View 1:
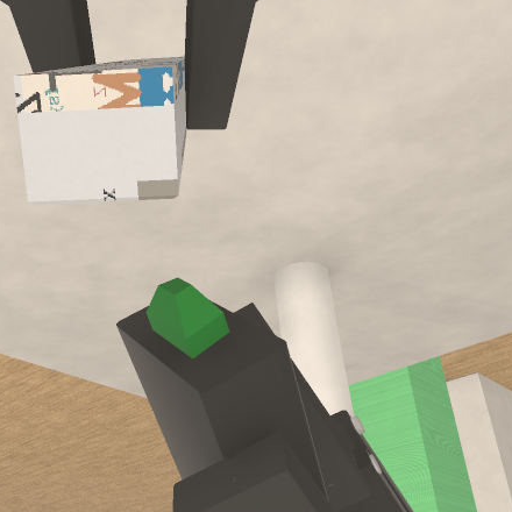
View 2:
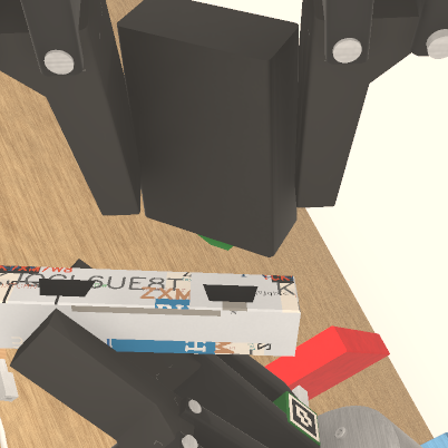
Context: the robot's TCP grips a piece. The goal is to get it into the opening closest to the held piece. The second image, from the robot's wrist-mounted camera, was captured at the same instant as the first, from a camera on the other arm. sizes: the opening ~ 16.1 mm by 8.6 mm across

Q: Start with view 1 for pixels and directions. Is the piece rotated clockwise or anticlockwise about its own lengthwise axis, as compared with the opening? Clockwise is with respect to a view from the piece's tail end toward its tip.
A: clockwise
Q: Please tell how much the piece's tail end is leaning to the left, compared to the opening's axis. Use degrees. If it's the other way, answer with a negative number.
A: -15
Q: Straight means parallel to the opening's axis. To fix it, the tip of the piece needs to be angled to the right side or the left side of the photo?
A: It needs to be angled to the right side.
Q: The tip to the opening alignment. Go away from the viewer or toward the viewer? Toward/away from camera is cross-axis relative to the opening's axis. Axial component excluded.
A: toward
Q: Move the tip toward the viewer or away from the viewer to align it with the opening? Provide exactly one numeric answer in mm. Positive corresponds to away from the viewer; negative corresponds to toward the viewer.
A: -2.9
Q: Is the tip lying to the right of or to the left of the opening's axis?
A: right
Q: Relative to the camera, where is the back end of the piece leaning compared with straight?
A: Away from the camera
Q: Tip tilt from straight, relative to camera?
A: 5° toward the camera.
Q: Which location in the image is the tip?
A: (175, 285)
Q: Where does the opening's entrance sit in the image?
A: (130, 175)
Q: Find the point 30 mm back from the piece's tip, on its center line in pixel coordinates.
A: (226, 428)
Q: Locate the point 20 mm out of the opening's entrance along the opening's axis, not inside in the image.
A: (138, 298)
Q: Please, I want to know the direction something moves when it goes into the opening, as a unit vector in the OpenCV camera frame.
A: [-0.06, -0.95, -0.30]
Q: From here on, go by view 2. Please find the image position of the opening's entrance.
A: (230, 293)
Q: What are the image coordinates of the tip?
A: (222, 243)
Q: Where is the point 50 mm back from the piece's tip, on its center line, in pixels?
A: (209, 61)
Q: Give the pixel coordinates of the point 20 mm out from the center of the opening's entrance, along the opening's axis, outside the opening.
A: (234, 230)
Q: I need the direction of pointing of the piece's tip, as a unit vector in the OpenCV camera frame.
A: [0.03, 0.60, 0.80]
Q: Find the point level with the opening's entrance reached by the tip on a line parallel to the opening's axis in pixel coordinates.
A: (219, 304)
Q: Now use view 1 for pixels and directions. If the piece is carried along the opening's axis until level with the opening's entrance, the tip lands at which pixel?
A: (169, 169)
